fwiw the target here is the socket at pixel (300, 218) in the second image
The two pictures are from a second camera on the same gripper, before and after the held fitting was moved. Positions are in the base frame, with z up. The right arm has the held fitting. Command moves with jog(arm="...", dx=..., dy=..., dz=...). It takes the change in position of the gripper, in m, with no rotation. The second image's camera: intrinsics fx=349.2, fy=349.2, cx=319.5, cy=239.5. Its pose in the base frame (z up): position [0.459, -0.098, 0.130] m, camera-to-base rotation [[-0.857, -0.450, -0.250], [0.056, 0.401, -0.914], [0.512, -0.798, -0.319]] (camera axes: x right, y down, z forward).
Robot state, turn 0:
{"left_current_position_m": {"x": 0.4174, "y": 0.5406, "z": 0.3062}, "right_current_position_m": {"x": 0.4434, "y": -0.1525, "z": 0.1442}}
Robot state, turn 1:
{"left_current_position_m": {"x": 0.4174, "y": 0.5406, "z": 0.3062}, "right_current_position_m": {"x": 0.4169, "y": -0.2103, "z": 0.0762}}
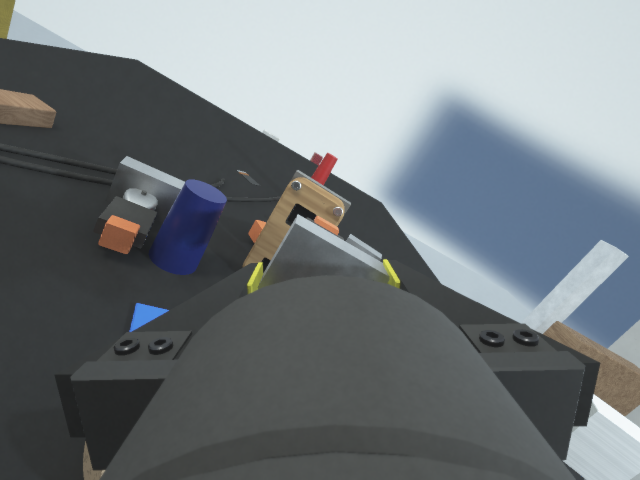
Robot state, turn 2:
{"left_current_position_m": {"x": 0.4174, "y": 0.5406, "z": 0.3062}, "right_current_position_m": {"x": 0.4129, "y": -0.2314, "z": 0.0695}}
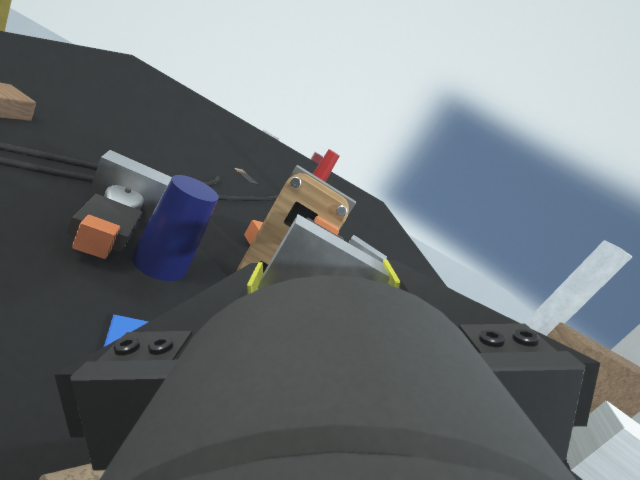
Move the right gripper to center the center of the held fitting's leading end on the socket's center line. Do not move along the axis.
jog(arm="right", dx=0.0151, dy=-0.0031, dz=-0.0007)
